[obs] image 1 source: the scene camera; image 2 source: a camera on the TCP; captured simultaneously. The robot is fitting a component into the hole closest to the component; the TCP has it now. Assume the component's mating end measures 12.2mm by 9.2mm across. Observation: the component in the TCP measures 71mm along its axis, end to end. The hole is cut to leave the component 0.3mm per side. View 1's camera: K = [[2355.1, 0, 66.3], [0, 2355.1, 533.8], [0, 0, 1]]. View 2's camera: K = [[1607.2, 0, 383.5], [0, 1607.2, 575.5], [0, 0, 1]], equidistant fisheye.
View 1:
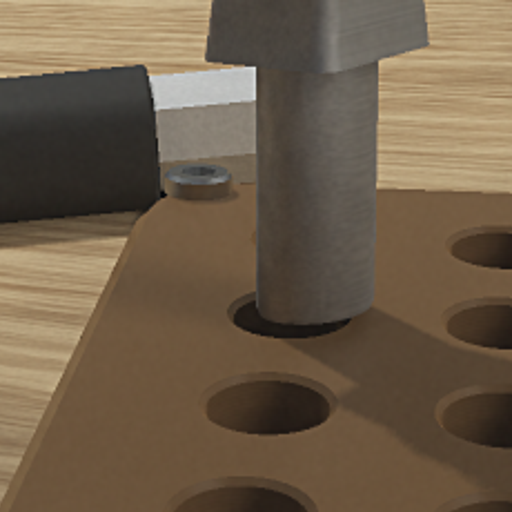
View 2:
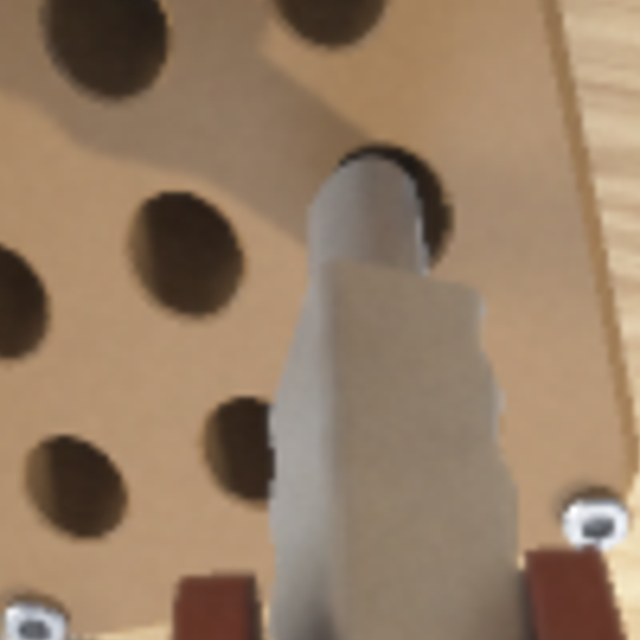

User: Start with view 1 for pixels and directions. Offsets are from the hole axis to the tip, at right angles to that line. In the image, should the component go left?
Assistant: Yes

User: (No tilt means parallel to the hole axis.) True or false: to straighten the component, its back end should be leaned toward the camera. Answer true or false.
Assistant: true

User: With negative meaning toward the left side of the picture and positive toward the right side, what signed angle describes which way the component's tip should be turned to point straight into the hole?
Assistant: -2°
